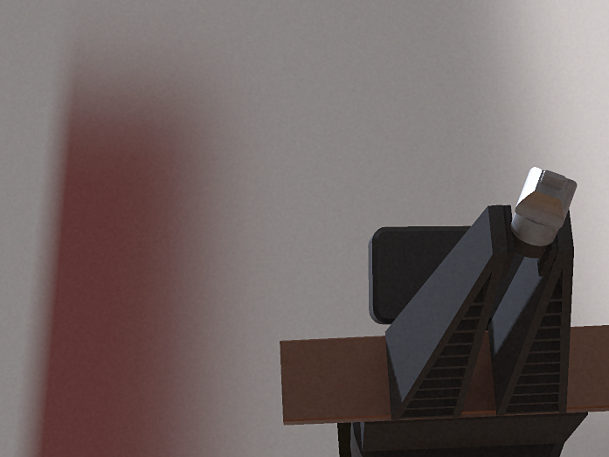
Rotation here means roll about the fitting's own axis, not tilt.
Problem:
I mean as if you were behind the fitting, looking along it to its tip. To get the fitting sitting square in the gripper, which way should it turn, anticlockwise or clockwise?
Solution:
clockwise
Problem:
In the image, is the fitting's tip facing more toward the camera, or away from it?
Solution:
toward
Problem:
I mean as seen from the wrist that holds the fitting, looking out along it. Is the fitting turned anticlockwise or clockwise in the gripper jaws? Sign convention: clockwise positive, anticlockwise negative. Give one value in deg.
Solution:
-25
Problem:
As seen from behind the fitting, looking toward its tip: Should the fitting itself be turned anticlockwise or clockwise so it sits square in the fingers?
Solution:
clockwise
